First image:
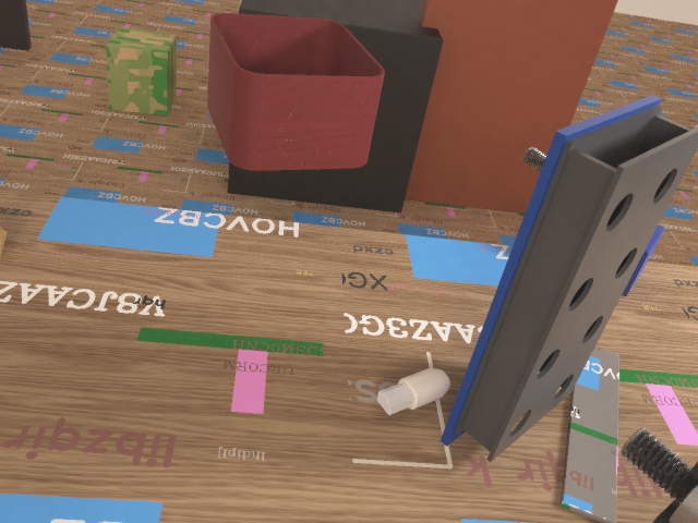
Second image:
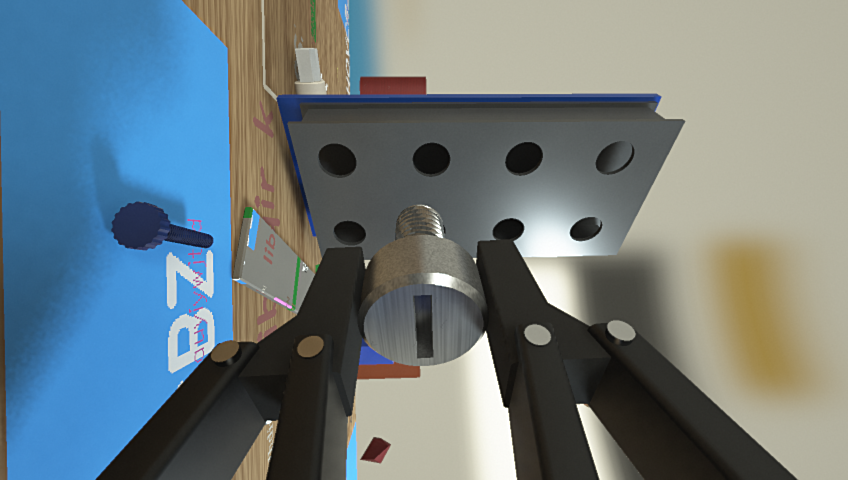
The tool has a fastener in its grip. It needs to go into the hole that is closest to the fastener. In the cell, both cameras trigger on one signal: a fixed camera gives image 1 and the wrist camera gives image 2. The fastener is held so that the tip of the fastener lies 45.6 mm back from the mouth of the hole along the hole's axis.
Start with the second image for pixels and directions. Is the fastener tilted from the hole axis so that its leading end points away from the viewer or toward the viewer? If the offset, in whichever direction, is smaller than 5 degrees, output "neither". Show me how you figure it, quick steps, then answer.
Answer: If it were straight, the fastener would be seen about 39° from end-on
It's seen about 31° from end-on
Its rear end leans 39 - 31 = 8° toward the viewer, so its leading end points away from the viewer
Answer: Away

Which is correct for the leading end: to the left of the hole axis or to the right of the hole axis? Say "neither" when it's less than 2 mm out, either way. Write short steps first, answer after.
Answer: Leading end at (419, 224), hole at (431, 160)
Gap along the axis ≈ 45.6 mm
Pushed straight in, it lands at (416, 158)
Its miss has a component of 15.0 px to the left
Scale that way ≈ 2.29 px/mm
Offset = 15.0 / 2.29 = 6.6 mm
Answer: Left

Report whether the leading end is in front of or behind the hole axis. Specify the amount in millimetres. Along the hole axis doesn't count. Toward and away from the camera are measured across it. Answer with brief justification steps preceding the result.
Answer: The second image: leading end at (419, 224), hole at (431, 160)
The first image: leading end at (632, 440), hole at (548, 364)
Let g be the gap along the axis, d the offset away from the second image's camera, and s the offset to the right in the second image
s ≈ -6.5 mm
In the second image it looks 20.3 mm out along the axis: 0.48 g + 0.88 d + 0.04 s = 20.3
In the first image it looks 45.3 mm out along the axis: 0.97 g + 0.16 d - 0.16 s = 45.3
Solving: g = 45.9 mm, d = -1.7 mm
Answer: In front, 1.7 mm
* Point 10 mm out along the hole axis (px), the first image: (567, 377)
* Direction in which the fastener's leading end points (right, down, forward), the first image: [-0.59, -0.56, 0.59]
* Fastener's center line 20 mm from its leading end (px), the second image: (420, 260)
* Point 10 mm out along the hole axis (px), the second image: (432, 172)
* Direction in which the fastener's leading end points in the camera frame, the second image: [-0.04, -0.56, 0.83]
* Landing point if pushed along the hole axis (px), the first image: (542, 374)
